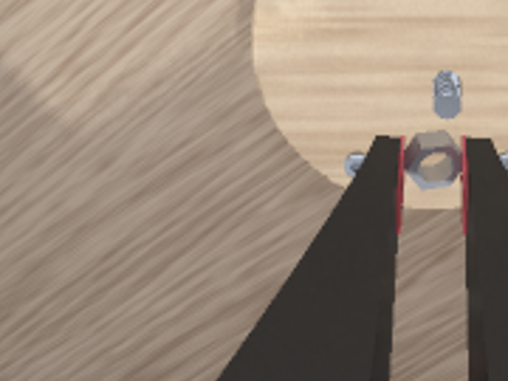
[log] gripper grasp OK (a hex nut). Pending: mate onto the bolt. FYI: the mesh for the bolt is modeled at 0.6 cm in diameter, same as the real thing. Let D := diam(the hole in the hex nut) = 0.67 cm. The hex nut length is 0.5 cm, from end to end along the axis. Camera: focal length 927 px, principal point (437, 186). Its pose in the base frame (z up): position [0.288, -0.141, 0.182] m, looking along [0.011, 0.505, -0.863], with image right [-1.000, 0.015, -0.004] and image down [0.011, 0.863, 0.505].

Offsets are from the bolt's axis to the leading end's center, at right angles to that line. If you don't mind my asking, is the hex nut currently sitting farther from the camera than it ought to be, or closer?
farther
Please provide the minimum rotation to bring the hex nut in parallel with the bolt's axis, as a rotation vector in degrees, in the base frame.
[10, 13, 0]
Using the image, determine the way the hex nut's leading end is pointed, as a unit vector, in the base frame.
[0.23, -0.17, -0.96]
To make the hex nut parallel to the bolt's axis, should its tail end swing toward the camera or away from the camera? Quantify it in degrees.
Can't tell exactly from this view: somewhere between 29° toward and 0°. A closer look or another angle would help.
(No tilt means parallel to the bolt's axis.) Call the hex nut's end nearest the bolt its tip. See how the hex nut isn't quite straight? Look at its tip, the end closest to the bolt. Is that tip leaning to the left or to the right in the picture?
Left
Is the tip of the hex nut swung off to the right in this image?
No.
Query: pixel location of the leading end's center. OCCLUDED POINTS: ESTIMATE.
(430, 151)
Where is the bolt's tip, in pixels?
(447, 106)
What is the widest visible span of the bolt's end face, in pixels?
29
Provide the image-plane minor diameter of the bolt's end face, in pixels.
26
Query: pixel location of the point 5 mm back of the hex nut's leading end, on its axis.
(436, 167)
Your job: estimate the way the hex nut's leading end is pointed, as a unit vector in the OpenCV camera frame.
[-0.23, -0.63, 0.74]
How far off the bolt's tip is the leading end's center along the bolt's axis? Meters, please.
0.0161 m
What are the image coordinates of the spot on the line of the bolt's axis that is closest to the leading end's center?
(447, 144)
